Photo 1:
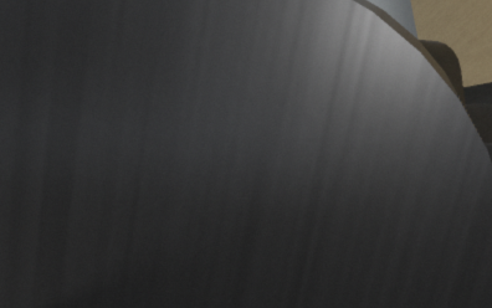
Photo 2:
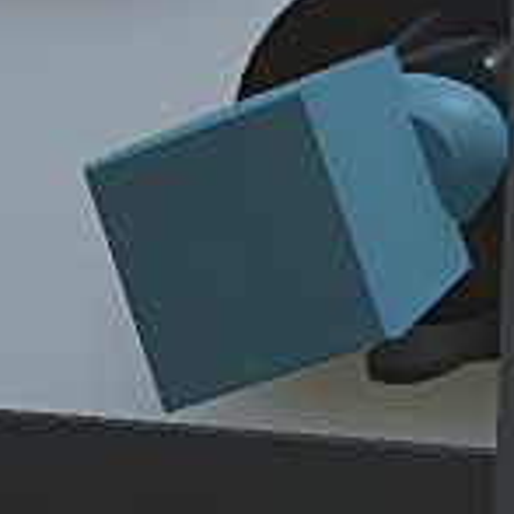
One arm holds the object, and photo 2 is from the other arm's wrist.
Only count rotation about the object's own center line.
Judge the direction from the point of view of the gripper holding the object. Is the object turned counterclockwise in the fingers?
no
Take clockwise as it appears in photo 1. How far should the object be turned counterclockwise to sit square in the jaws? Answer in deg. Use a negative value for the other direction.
15
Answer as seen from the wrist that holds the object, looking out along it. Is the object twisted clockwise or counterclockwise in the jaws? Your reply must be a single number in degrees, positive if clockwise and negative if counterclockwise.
15
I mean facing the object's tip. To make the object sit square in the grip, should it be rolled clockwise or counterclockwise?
clockwise
